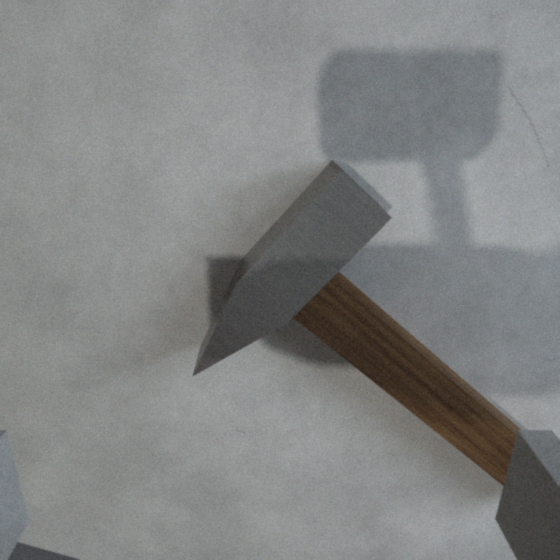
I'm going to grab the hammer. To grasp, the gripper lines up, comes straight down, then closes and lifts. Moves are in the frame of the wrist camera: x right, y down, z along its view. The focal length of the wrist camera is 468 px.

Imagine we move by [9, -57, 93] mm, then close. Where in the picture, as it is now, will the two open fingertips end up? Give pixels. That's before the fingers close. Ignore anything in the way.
[172, 234] and [416, 237]

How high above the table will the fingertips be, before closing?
18 mm

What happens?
It's held firmly, and lifts cleanly.
